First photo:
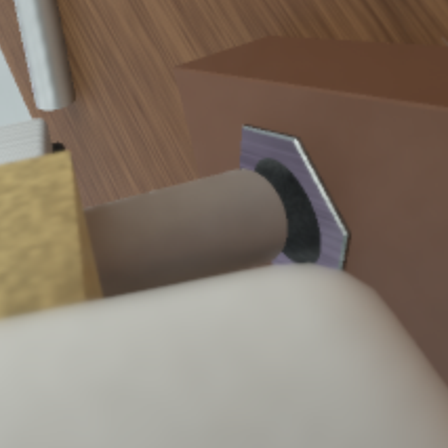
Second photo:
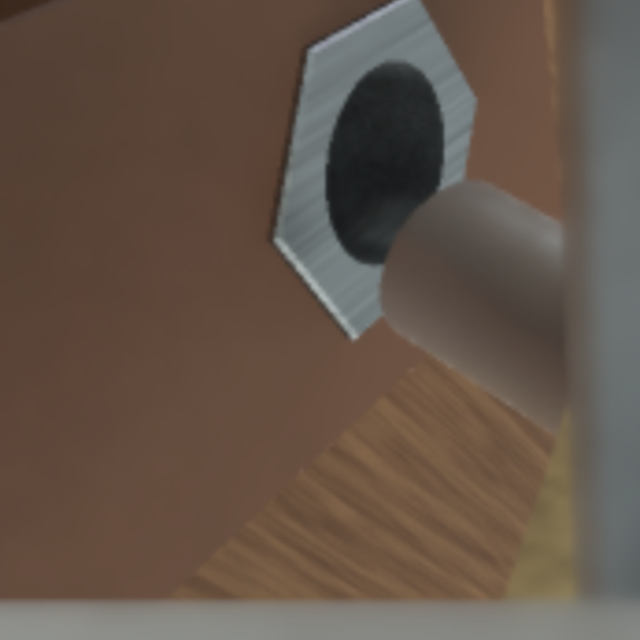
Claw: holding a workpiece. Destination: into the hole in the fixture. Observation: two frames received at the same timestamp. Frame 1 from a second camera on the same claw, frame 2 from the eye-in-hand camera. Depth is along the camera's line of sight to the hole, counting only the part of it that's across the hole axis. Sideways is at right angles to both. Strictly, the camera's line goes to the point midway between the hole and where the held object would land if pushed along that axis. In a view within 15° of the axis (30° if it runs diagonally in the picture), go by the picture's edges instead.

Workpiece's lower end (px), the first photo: (249,215)
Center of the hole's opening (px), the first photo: (285,212)
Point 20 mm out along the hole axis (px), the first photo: (177,253)
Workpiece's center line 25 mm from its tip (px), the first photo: (122,254)
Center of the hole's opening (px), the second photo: (388,162)
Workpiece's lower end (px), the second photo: (447,259)
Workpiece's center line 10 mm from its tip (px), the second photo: (530,309)
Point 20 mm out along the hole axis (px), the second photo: (587,186)
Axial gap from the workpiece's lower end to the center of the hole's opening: 10.0 mm
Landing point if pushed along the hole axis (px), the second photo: (347,245)
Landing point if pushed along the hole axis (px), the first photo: (304,194)
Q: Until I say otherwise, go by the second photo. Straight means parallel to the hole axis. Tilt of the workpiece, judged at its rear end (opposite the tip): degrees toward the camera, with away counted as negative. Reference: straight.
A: 10.3°
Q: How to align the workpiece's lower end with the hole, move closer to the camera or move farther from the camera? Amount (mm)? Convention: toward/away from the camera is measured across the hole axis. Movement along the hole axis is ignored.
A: Farther, 4.1 mm
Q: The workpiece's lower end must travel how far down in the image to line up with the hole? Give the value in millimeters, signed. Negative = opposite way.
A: -7.6
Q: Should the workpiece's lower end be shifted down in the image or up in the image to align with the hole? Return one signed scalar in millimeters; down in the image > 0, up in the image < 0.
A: -7.6
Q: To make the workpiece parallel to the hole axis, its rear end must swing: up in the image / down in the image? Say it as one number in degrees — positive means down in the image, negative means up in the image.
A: -17.5
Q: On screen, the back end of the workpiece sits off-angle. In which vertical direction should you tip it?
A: Up
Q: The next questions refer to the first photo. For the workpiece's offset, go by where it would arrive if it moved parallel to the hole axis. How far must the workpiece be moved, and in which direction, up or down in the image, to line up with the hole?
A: 1.4 mm down
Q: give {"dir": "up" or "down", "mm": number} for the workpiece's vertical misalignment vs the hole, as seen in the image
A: {"dir": "up", "mm": 1.4}
